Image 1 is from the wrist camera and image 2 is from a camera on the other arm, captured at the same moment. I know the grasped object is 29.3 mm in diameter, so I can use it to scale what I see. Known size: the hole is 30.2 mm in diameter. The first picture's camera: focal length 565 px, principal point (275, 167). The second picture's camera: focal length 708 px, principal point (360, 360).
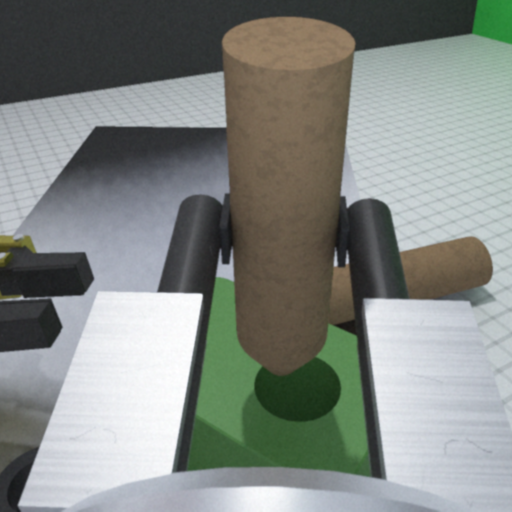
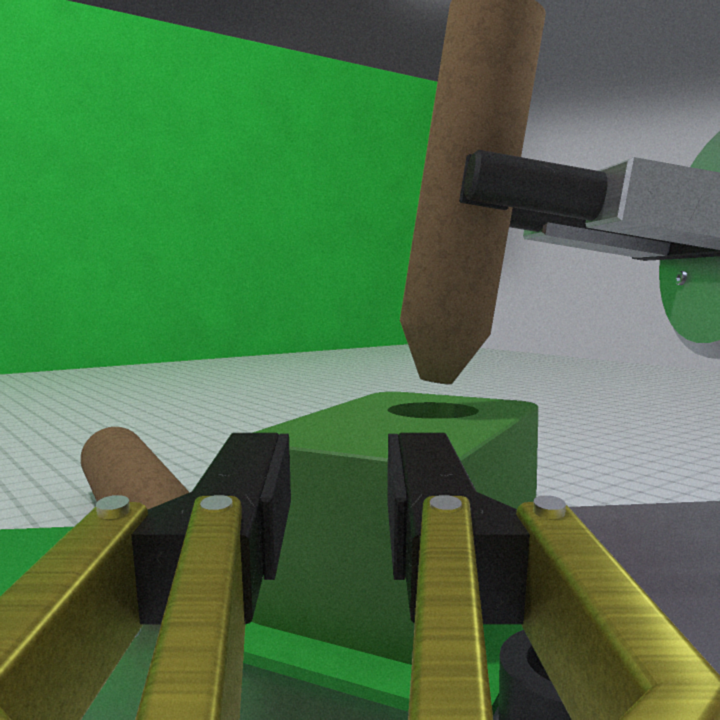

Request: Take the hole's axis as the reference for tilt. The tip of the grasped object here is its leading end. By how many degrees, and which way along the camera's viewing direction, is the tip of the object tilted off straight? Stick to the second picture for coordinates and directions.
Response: 2° toward the camera
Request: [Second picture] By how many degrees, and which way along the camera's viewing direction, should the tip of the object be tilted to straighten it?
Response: 2° away from the camera
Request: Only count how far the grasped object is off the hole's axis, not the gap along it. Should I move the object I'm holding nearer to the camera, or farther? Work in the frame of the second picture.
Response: I should move it farther.
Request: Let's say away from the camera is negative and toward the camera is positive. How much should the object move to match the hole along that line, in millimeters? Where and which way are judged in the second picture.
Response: -5.7 mm
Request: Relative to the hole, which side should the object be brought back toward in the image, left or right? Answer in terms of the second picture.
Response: Left
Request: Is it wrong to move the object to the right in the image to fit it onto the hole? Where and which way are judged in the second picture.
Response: Yes
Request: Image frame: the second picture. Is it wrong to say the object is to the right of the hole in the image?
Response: No
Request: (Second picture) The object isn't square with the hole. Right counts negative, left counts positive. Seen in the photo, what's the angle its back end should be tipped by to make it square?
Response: 9°
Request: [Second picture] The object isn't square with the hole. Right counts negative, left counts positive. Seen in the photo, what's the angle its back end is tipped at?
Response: -9°
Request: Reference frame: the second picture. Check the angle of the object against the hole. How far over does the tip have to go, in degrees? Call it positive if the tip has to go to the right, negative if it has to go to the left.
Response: +9°
